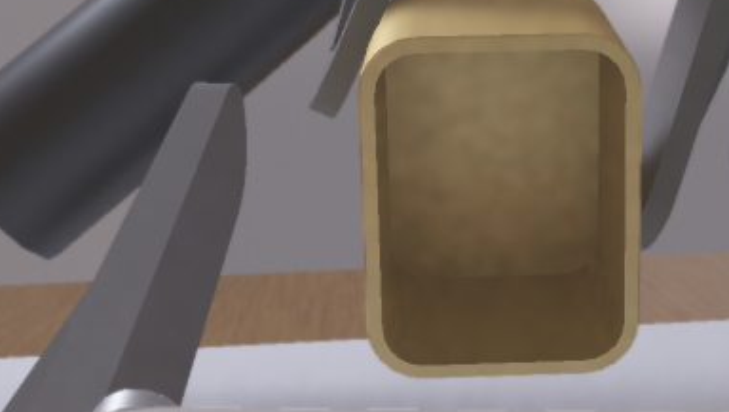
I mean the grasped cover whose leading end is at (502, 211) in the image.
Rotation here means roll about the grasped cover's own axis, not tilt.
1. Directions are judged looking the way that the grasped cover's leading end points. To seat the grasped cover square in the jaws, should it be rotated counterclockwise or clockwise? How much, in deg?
Counterclockwise, 27°
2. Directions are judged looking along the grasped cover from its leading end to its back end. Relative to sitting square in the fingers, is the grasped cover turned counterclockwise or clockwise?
Counterclockwise
